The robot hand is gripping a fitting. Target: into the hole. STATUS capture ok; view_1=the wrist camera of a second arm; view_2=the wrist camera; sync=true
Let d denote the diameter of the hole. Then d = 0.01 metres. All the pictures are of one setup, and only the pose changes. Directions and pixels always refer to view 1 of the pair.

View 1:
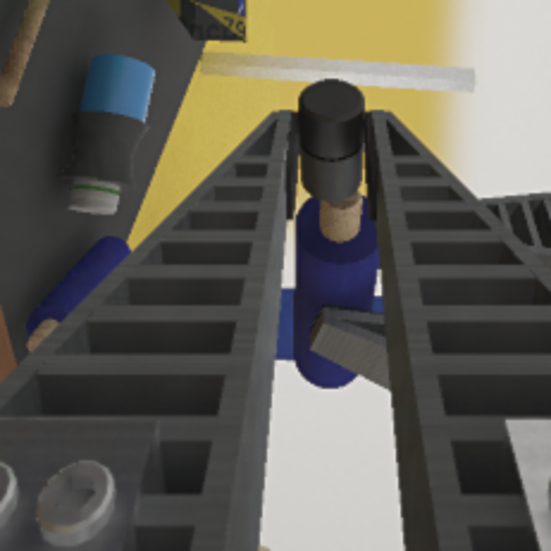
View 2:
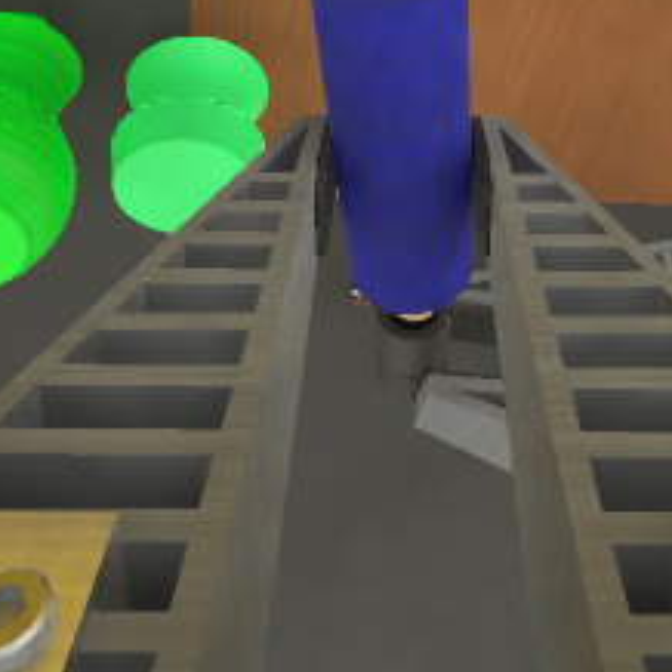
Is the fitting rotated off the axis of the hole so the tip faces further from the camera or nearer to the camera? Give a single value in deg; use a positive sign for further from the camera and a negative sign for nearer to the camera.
-4
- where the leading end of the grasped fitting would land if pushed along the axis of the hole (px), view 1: (342, 178)

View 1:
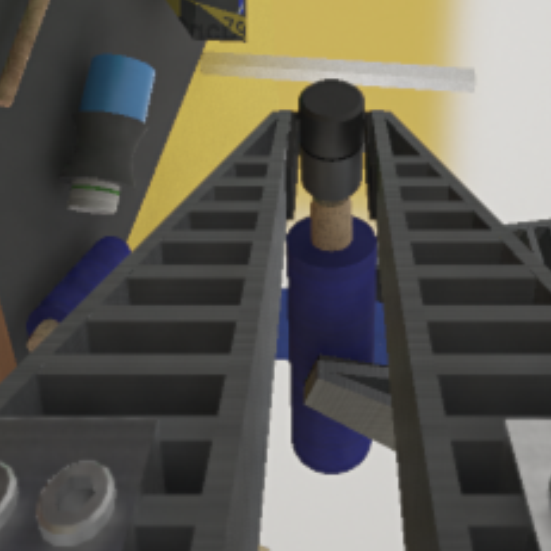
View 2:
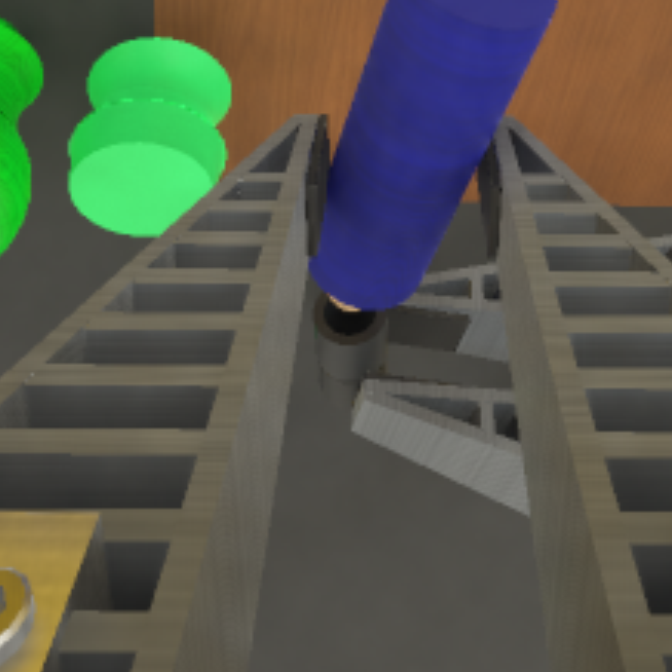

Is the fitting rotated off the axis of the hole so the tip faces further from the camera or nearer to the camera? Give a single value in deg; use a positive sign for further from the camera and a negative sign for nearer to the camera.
16
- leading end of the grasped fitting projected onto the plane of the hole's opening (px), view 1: (331, 178)

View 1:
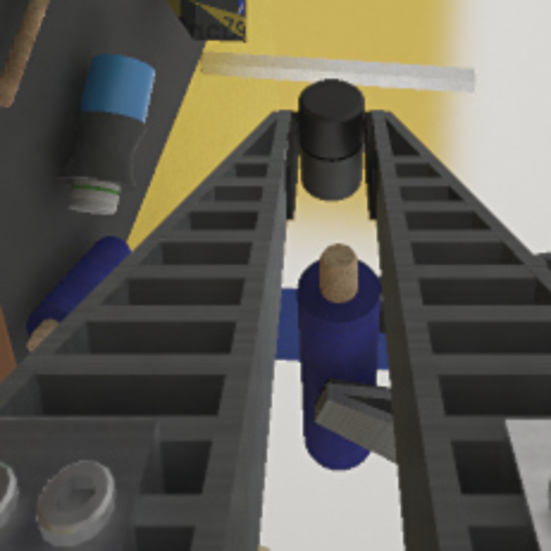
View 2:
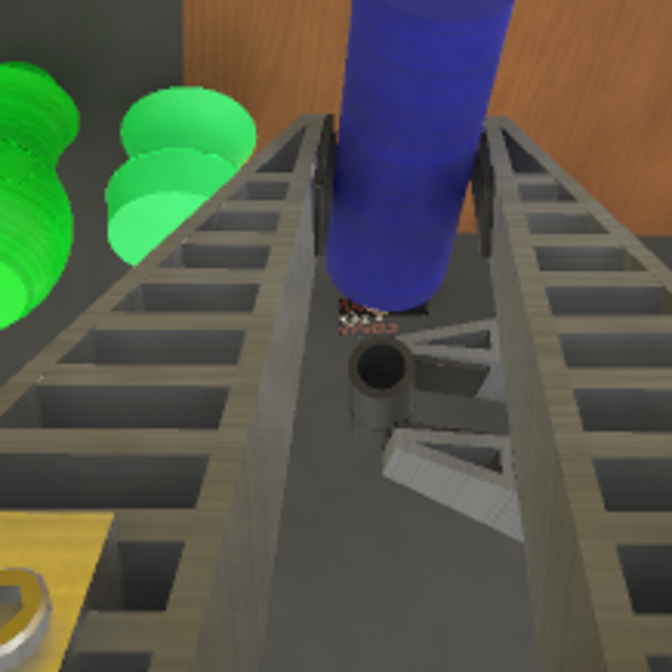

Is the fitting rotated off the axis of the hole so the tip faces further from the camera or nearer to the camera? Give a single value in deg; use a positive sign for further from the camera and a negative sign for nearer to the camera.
7
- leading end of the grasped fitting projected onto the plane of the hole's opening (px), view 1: (339, 177)

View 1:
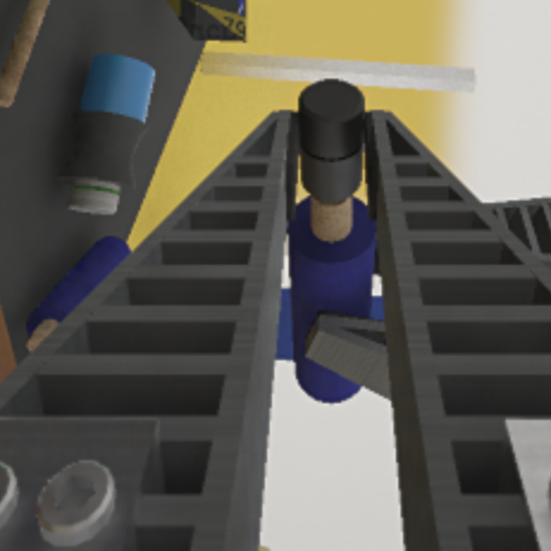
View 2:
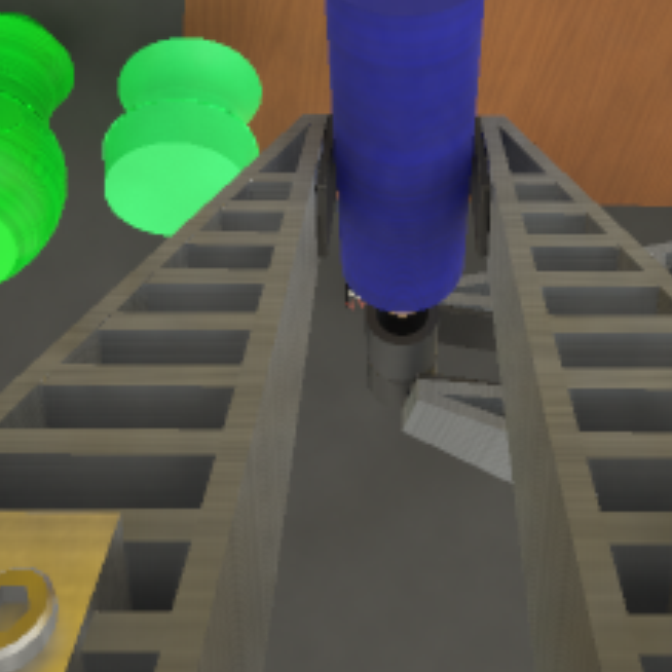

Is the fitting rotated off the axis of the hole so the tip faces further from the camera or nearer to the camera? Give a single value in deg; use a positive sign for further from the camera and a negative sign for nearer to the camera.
0
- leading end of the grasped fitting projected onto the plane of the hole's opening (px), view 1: (331, 177)
